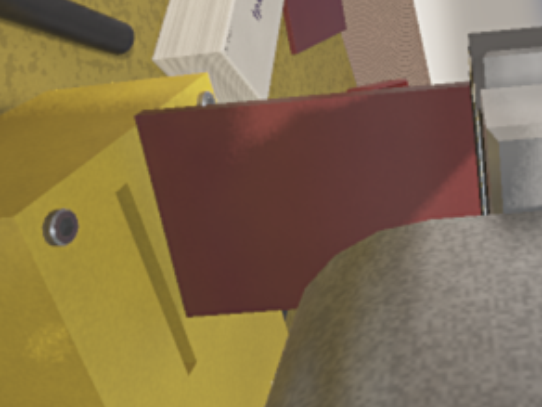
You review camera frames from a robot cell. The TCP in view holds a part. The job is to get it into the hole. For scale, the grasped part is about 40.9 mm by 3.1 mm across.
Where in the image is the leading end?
(164, 218)
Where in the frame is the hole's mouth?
(159, 284)
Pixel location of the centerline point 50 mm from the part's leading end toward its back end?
(435, 195)
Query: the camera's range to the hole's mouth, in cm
12.7 cm
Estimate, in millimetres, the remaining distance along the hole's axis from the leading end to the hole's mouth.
2.4 mm
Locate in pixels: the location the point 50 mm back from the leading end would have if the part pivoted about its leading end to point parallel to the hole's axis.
(431, 196)
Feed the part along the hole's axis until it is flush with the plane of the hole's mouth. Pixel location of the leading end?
(152, 219)
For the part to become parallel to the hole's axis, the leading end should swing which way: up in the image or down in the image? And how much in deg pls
0°
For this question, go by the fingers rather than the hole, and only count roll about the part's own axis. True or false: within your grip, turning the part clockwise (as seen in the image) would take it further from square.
True
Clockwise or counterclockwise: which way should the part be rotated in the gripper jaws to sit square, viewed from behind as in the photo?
Counterclockwise
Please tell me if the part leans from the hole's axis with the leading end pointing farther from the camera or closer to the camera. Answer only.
Closer
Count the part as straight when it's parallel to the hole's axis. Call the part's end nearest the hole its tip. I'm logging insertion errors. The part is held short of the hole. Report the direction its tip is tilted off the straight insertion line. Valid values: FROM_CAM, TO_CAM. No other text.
TO_CAM
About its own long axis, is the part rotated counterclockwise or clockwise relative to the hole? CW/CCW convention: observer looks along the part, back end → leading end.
Clockwise
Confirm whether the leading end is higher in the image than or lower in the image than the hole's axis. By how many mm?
Higher, 11.8 mm
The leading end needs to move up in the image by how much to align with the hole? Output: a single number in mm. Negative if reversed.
-11.8
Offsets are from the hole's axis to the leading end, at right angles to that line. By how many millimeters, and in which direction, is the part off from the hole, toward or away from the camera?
2.7 mm toward the camera
